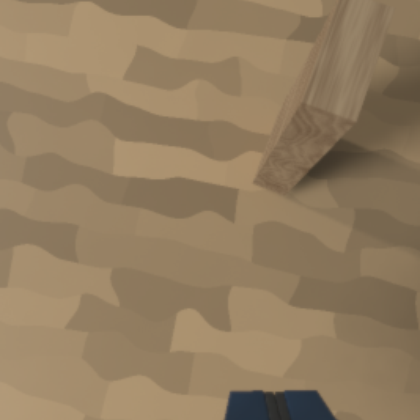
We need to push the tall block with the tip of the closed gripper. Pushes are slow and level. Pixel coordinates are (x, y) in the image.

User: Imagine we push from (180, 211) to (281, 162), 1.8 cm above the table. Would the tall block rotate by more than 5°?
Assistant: Yes
